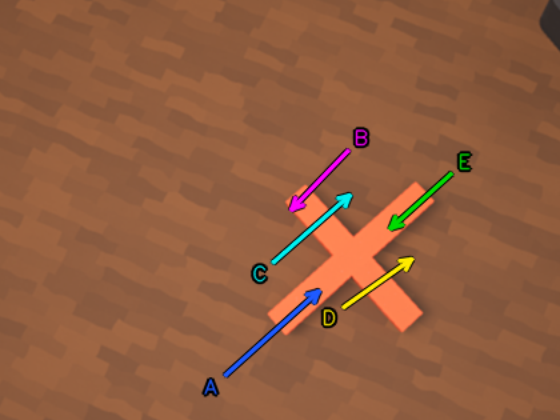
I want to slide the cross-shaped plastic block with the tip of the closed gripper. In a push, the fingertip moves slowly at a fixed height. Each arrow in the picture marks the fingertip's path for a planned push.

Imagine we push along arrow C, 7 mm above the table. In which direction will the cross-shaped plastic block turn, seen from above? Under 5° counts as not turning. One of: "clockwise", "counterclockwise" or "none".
clockwise
